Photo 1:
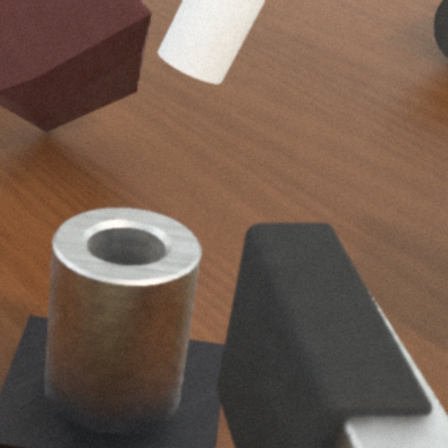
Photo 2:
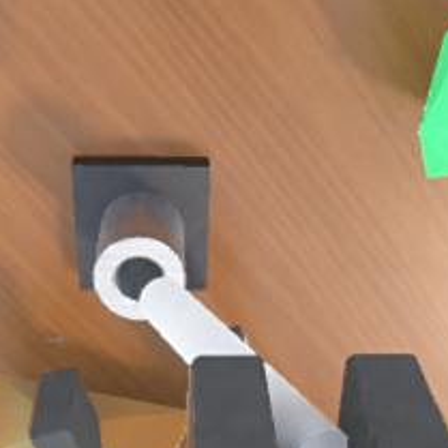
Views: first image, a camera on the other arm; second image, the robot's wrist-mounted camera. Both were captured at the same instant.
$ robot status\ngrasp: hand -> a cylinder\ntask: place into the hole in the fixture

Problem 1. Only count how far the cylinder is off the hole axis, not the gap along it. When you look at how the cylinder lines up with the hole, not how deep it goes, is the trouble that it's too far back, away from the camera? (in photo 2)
No

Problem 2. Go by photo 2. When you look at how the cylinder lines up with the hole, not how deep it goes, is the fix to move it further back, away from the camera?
Yes

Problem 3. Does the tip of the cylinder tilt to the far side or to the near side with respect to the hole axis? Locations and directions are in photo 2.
Far side

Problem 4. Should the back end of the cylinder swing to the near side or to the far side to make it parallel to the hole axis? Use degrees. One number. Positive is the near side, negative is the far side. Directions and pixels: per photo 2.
-9
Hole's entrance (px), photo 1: [126, 242]
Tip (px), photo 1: [189, 66]
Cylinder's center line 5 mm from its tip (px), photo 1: [208, 29]
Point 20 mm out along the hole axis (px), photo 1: [140, 99]
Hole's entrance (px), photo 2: [139, 281]
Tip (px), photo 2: [162, 300]
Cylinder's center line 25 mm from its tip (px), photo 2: [212, 350]
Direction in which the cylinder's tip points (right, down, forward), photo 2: [-0.37, -0.46, 0.81]
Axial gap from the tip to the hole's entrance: 21.9 mm
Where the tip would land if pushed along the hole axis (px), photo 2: [162, 248]
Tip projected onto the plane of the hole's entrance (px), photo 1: [170, 220]

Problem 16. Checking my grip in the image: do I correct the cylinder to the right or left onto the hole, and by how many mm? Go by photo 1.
Left, 5.5 mm
